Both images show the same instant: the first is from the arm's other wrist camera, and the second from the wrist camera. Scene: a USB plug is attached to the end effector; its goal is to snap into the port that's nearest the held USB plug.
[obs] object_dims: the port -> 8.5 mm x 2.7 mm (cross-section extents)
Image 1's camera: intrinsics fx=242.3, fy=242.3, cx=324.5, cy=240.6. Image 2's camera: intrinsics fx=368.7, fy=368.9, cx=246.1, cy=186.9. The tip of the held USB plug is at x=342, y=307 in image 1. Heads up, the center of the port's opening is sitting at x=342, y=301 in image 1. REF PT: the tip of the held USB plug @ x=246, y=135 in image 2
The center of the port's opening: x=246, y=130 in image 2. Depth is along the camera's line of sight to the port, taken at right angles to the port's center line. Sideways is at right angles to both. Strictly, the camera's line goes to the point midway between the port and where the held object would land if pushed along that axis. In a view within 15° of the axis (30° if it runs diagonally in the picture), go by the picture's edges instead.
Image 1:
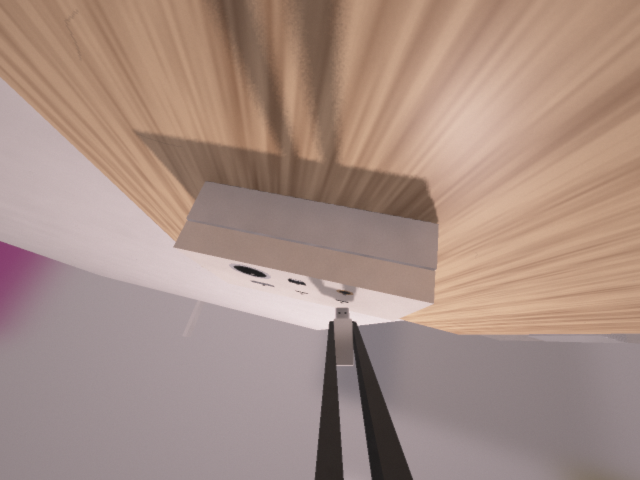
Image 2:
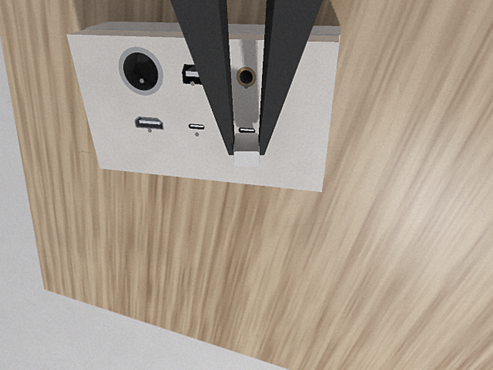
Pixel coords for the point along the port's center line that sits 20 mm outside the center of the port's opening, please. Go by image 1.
x=335, y=335
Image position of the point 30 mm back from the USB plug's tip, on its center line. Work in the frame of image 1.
x=344, y=363
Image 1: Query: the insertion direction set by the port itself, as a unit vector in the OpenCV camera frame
[0.22, -0.89, 0.39]
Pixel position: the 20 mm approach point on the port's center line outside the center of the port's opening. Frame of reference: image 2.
x=236, y=148
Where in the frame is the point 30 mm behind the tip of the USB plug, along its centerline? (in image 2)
x=246, y=158
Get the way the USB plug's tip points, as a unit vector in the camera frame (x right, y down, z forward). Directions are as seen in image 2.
[0.00, -0.44, 0.90]
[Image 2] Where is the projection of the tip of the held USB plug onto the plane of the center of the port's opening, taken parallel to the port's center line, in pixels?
x=248, y=132
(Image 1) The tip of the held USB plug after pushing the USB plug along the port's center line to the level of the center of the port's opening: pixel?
x=343, y=301
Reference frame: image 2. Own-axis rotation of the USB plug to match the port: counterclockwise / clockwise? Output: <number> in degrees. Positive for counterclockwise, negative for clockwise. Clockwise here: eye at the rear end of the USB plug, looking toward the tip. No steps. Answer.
0
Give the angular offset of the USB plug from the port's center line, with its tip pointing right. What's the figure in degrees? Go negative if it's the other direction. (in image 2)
-9
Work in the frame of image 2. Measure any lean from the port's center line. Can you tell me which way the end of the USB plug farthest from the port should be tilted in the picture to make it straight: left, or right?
Left
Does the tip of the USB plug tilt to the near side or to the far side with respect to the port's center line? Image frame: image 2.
Far side
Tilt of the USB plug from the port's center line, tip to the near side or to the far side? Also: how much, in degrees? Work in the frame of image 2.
Far side, 11°
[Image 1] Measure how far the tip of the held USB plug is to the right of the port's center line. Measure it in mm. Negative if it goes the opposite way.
1
